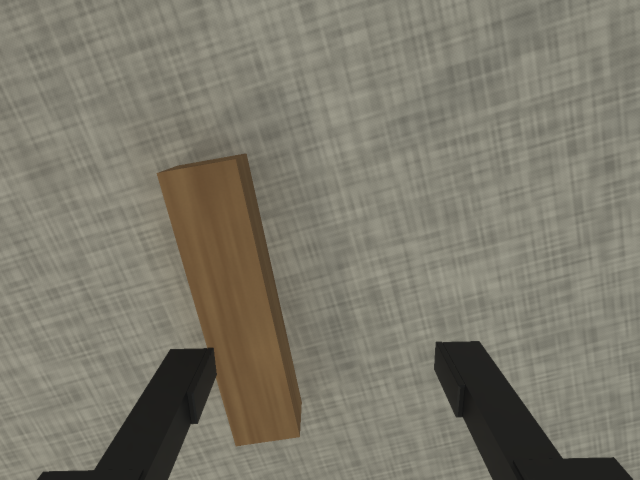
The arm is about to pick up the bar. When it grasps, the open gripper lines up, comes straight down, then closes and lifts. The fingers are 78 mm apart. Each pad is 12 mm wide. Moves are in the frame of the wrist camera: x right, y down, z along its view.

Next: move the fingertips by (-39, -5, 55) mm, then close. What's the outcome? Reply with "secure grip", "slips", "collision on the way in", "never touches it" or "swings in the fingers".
secure grip
